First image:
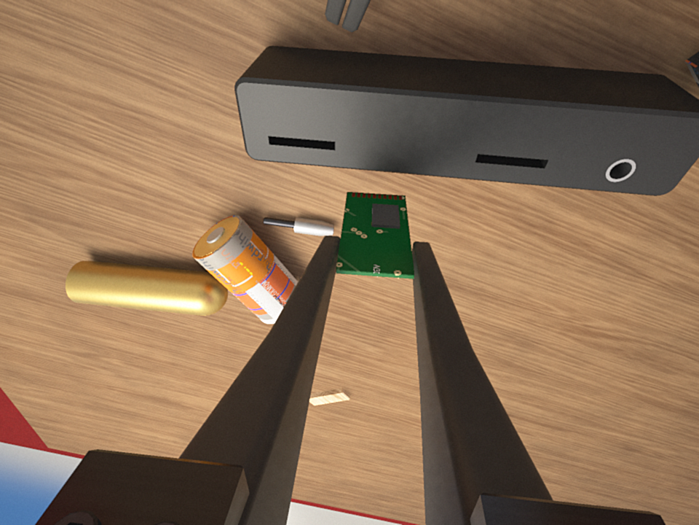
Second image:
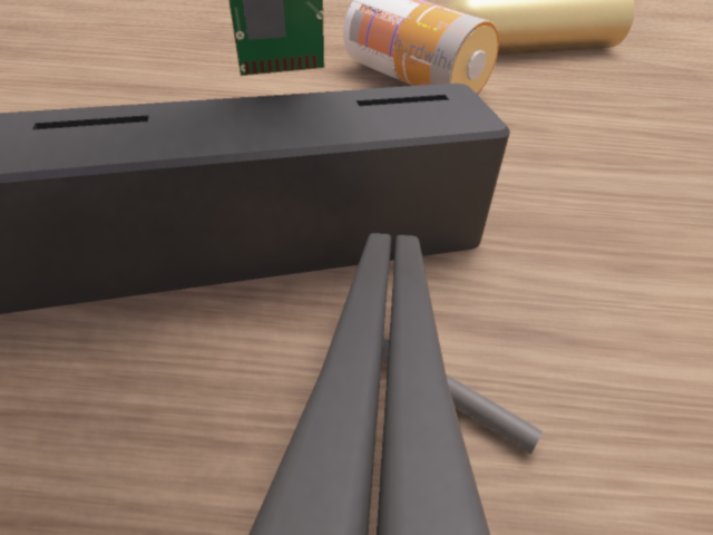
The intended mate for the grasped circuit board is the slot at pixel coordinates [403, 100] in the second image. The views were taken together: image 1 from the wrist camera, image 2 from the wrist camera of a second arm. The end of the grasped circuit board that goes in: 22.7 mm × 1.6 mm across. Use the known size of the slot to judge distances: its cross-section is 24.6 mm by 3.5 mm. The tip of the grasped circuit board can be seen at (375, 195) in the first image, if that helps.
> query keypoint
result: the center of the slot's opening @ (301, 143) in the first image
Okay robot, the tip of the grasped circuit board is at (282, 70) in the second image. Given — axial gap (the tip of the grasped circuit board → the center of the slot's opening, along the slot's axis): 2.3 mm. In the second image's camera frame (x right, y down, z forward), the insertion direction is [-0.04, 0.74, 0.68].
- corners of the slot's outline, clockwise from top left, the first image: (267, 135), (335, 141), (335, 150), (269, 144)
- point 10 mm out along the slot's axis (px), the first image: (296, 157)
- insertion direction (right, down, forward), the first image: [0.10, -0.71, 0.70]
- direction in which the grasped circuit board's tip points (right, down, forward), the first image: [0.06, -0.63, 0.78]
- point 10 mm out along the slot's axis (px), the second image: (407, 61)
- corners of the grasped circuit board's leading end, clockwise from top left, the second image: (239, 73), (323, 65), (324, 68), (240, 76)
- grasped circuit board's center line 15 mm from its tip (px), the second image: (277, 13)
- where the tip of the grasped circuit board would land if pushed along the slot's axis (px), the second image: (283, 79)
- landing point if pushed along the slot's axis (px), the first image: (376, 191)
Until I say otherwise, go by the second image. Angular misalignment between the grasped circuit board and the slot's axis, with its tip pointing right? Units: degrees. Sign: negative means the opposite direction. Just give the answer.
1
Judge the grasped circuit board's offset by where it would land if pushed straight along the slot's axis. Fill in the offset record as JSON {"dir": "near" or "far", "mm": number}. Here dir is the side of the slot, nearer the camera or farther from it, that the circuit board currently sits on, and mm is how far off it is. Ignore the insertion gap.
{"dir": "far", "mm": 10.9}
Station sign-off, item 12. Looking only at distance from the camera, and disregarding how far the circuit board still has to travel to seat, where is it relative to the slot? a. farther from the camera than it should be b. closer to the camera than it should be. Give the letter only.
a
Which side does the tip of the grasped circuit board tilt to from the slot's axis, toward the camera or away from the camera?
away
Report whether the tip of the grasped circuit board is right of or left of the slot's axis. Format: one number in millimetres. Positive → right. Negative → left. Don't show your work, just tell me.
-32.0
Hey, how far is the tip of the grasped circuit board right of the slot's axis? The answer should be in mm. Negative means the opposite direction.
-32.0
